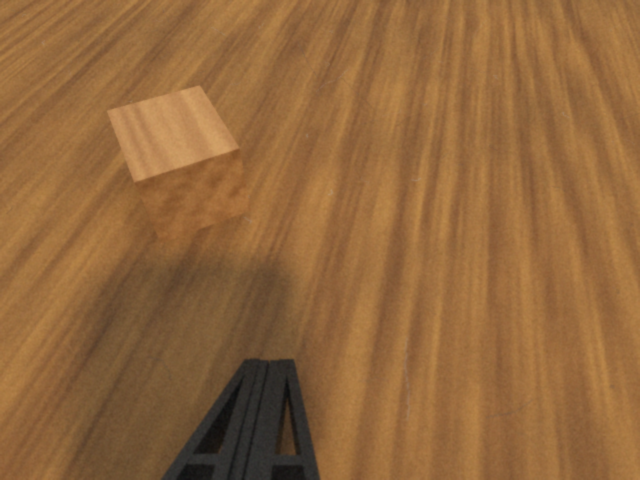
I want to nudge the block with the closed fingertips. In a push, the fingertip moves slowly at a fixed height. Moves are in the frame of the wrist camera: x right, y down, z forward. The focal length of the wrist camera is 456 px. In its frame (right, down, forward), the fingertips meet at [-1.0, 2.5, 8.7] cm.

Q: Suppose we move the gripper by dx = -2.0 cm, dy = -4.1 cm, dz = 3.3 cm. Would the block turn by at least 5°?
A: Yes
